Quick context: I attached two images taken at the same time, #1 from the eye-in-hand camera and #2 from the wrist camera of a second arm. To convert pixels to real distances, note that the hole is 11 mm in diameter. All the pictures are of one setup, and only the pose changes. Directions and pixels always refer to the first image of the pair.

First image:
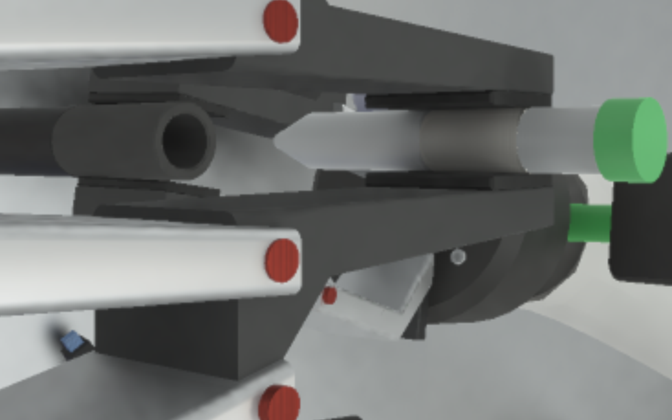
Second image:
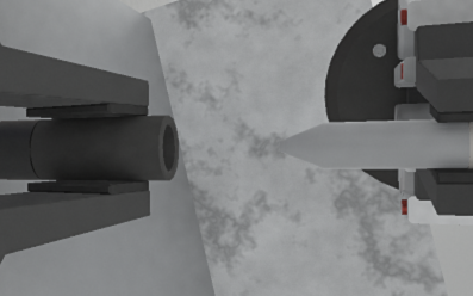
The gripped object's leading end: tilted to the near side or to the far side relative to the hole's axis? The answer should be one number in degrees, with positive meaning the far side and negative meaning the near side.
0

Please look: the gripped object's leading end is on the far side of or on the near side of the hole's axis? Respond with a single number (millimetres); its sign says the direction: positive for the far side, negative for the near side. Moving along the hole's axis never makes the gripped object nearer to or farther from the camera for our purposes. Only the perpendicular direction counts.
0.0

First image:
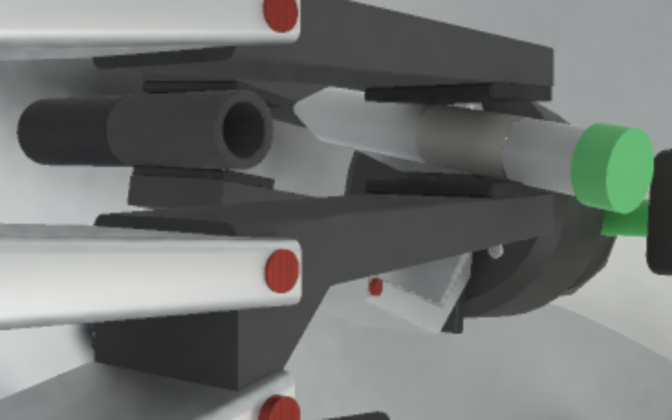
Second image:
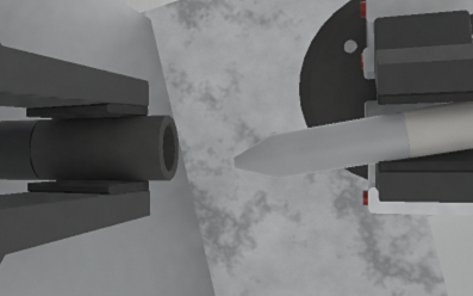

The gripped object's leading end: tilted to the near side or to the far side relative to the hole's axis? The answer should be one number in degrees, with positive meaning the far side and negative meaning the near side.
7

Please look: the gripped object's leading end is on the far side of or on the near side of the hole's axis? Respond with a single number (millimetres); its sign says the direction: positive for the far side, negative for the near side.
-0.4

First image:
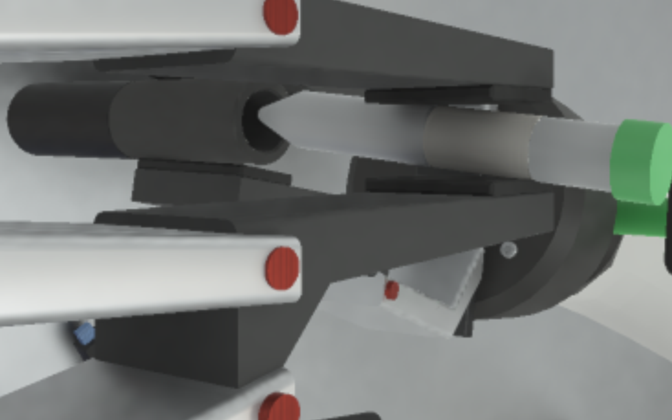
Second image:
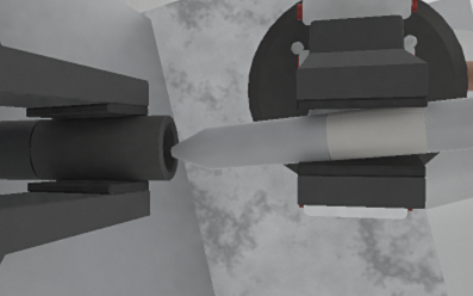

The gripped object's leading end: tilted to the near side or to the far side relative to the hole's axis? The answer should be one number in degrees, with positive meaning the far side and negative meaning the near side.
-5

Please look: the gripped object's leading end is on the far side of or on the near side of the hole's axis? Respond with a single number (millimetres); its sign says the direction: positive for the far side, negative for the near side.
-1.1

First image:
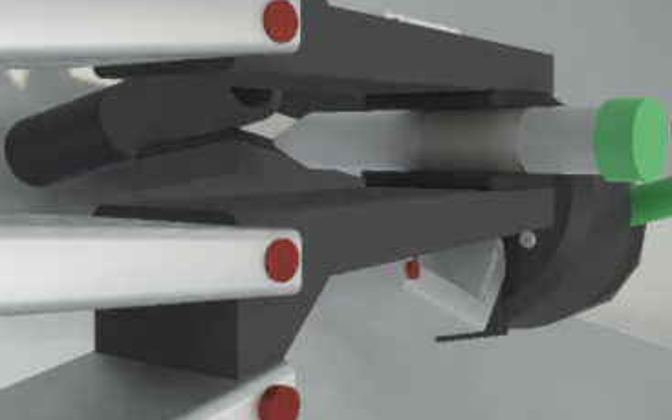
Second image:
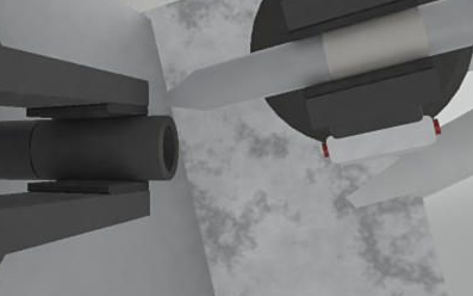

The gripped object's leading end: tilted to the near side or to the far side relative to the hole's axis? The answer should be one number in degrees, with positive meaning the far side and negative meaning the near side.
4

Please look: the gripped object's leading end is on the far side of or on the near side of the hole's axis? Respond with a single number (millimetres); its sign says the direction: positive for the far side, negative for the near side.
1.0
